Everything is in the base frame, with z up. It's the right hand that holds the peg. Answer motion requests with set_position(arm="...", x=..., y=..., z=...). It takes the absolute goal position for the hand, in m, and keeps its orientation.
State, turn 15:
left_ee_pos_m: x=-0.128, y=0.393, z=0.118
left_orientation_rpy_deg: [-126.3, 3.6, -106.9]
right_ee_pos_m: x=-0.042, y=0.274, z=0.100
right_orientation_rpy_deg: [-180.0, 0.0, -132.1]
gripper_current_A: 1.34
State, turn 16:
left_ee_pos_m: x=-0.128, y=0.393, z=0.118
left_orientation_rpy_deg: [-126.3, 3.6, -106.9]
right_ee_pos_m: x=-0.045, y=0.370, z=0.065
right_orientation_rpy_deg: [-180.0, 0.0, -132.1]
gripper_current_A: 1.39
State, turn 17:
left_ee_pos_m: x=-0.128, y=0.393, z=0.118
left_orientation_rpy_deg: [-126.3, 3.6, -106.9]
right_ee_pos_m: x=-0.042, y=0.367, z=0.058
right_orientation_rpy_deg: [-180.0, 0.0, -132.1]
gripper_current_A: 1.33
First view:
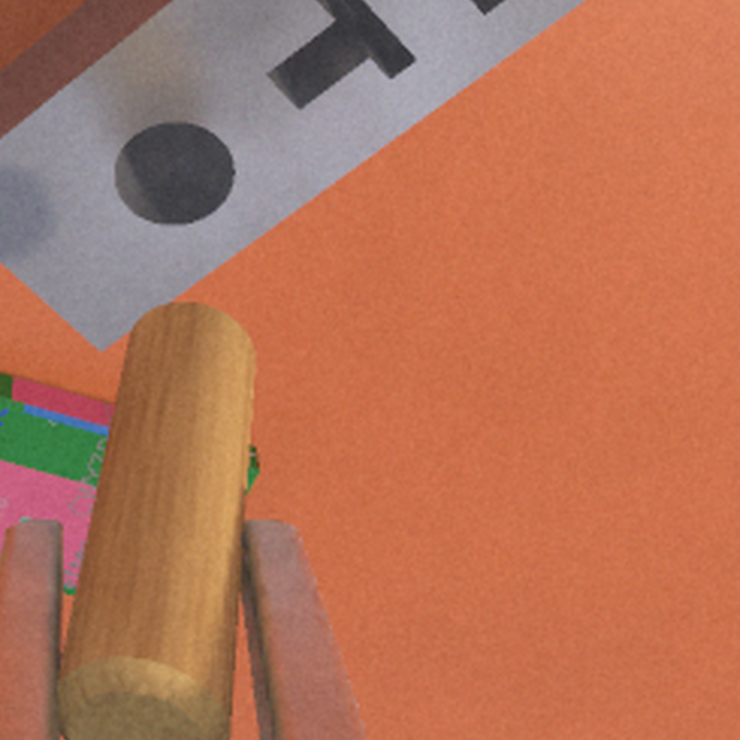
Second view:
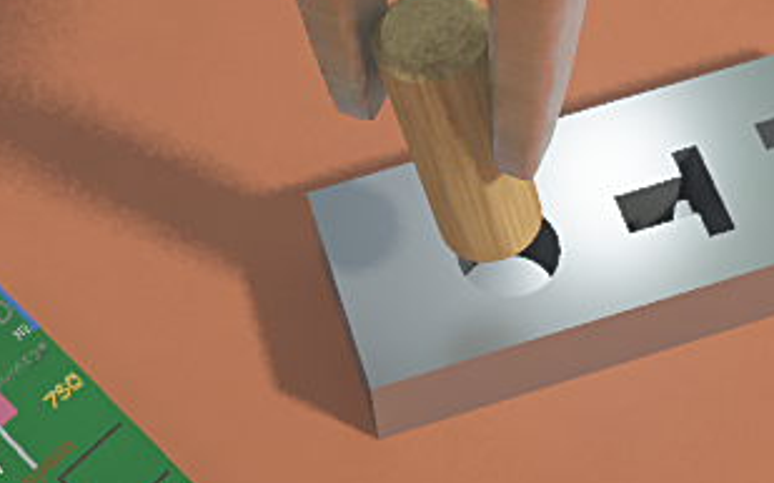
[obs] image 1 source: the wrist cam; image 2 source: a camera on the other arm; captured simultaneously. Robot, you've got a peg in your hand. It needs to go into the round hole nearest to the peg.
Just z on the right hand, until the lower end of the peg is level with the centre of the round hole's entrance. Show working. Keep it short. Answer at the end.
Now at x=-0.042, y=0.367, z=0.058
Move by x=0.000, y=0.000, z=-0.019
x: -0.042 + 0.000 = -0.042
y: 0.367 + 0.000 = 0.367
z: 0.058 - 0.019 = 0.039
=> set_position(arm="right", x=-0.042, y=0.367, z=0.039)
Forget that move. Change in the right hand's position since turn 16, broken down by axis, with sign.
x=0.003, y=-0.003, z=-0.007
